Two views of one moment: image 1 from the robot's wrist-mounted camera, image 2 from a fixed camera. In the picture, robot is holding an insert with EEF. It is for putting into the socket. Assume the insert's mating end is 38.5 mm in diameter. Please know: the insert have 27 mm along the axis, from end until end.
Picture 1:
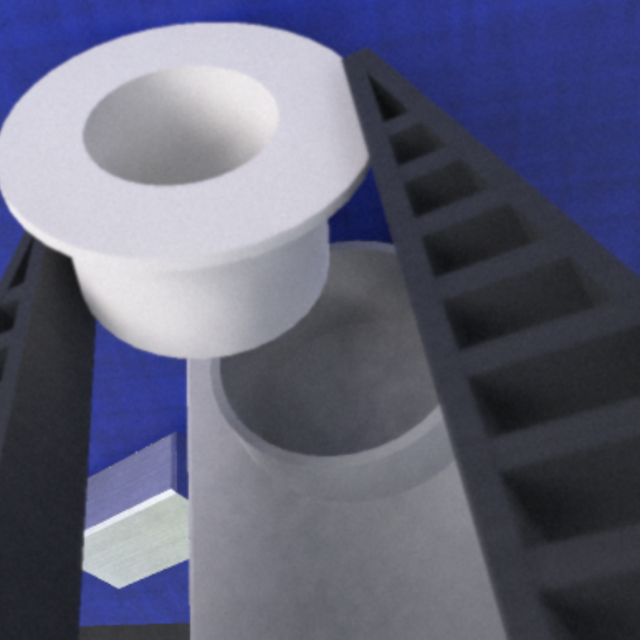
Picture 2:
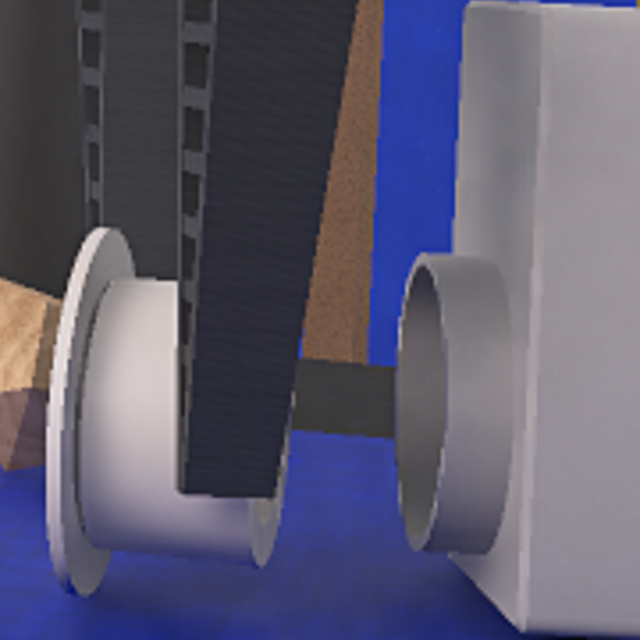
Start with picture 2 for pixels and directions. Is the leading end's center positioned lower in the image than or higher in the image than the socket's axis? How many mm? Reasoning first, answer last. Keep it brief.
Leading end at [271, 427], socket at [419, 400]
Gap along the axis ≈ 23.0 mm
Pushed straight in, it lands at [434, 436]
Its miss has a component of 35.3 px down in the image
Scale that way ≈ 7.1 px/mm
Offset = 35.3 / 7.1 = 5.0 mm
Answer: lower, 5.0 mm
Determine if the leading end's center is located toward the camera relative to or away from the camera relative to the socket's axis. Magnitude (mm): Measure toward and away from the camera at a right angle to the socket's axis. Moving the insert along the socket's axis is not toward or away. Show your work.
Picture 2: leading end at [271, 427], socket at [419, 400]
Picture 1: leading end at [201, 256], socket at [333, 342]
Let g be the gap along the axis, d the offset away from picture 2's camera, and s the offset downward in picture 2
s ≈ 5.0 mm
In picture 2 it looks 20.5 mm out along the axis: 0.98 g + 0.18 d = 20.5
In picture 1 it looks -12.0 mm across the axis (right is positive): 0.99 d + 0.1 s = -12.0
Solving: g = 23.2 mm, d = -12.6 mm
Answer: toward, 12.6 mm
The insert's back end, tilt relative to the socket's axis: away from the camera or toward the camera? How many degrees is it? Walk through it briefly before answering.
If it were straight, the insert would be seen about 83° from end-on
It's seen about 99° from end-on
Its back end leans 99 - 83 = 16° away from the camera, so its leading end points toward the camera
Answer: away, 16°
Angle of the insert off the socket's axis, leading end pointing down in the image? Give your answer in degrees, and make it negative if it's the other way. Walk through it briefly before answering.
Leading end at [271, 427]
20 mm back along its center line: [132, 413]
If it were straight, that would be at [130, 419]
The difference has a component of 5.9 px up in the image
At about 7.17 px/mm, that's 5.9 / 7.17 = 0.8 mm
Its back end leans asin(0.8 / 20) = 2° that way, so its leading end points down in the image
Answer: 2
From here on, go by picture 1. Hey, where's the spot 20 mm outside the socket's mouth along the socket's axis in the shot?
[291, 261]
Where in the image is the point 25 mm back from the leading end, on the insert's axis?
[180, 129]
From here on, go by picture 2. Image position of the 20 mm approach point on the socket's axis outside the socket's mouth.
[282, 392]
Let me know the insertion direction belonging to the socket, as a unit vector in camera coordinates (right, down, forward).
[1.00, 0.06, 0.00]
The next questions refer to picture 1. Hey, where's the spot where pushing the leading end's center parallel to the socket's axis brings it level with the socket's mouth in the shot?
[254, 345]
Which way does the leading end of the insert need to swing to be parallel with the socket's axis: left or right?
right
